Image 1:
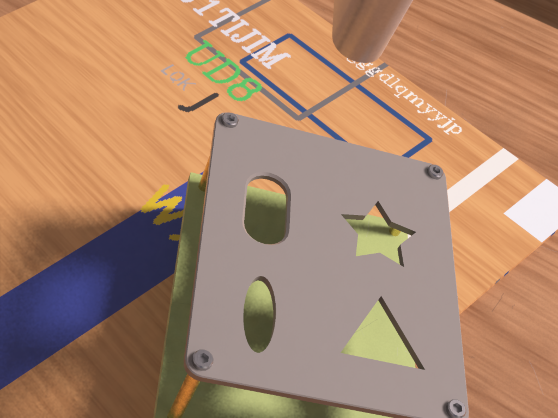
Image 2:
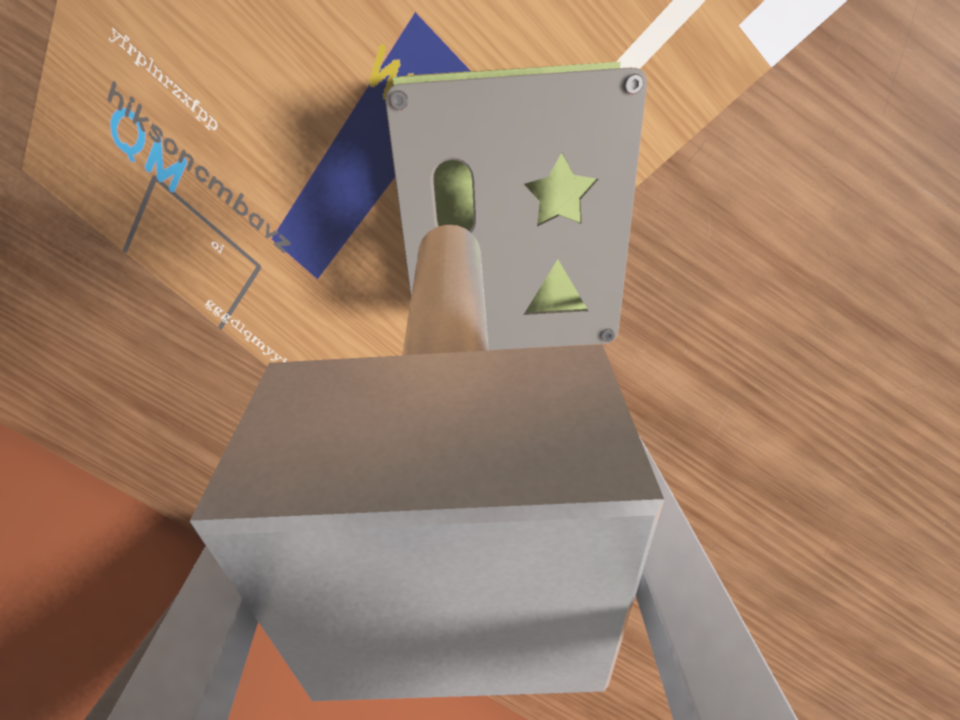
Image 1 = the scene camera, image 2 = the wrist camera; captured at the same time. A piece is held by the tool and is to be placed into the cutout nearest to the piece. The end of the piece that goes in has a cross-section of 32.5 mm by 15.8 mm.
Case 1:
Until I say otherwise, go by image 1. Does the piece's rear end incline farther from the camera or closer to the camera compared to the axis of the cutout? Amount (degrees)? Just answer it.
Closer, 6°
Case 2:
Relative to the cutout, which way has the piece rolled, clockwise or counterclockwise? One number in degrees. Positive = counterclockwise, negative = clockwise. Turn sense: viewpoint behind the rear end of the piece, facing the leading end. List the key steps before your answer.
Across its leading end, its midline runs from (334, 17) to (379, 29)
Matched to the cutout, that would run from (334, 17) to (379, 29)
So it's rolled about 0°
So: 0
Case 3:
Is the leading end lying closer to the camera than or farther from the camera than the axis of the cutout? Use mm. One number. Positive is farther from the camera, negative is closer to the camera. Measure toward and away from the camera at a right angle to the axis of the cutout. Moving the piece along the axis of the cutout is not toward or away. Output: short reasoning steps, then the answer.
Image 1: leading end at (357, 23), cutout at (267, 207)
Image 2: leading end at (452, 282), cutout at (453, 201)
Let g be the gap along the axis, d the offset away from image 1's camera, and s the offset to the right in image 1
s ≈ 0.3 mm
In image 1 it looks 61.5 mm out along the axis: 0.66 g + 0.75 d = 61.5
In image 2 it looks 20.6 mm out along the axis: 0.24 g - 0.96 d + 0.17 s = 20.6
Solving: g = 91.5 mm, d = 1.5 mm
So: 1.5
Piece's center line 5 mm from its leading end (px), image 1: (363, 12)
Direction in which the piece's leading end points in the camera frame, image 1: [-0.29, 0.51, 0.81]
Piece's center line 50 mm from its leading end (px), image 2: (449, 415)
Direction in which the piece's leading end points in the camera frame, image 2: [-0.01, -0.60, 0.80]
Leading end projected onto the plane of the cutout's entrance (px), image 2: (455, 198)
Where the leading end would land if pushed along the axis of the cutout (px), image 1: (268, 205)
